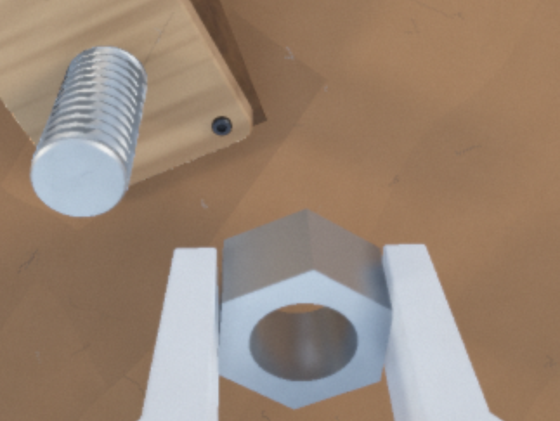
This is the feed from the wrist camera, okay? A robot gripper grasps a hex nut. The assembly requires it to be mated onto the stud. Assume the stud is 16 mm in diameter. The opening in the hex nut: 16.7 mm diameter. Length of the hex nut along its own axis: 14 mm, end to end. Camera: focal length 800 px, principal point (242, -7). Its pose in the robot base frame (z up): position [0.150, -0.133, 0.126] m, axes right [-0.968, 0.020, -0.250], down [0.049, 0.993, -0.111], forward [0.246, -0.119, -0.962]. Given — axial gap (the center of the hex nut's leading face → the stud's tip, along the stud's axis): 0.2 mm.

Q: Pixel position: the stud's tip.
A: (78, 180)
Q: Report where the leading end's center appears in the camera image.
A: (297, 276)
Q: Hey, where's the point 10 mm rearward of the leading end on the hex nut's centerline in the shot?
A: (301, 324)
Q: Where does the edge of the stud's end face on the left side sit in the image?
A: (31, 177)
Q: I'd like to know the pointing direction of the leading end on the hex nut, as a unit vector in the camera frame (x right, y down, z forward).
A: [0.00, -0.43, 0.90]
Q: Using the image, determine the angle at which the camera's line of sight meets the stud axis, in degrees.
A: 39.8
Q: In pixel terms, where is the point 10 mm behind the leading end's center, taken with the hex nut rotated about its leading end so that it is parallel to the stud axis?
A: (301, 324)
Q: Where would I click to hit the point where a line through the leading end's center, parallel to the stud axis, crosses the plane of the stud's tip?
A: (297, 276)
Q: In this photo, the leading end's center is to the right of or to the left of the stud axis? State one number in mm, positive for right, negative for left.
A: +36.7
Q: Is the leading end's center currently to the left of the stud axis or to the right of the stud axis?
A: Right
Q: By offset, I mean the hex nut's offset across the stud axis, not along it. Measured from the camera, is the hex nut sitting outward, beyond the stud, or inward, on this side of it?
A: Outward
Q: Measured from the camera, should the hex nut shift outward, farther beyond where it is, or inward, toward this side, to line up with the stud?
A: Inward
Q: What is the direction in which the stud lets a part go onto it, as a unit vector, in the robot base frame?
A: [0.20, -0.53, -0.82]
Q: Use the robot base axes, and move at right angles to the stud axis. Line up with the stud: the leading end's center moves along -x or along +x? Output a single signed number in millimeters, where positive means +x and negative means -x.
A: +30.9
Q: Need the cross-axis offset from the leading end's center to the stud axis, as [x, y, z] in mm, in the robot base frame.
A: [30.9, -17.6, 19.0]
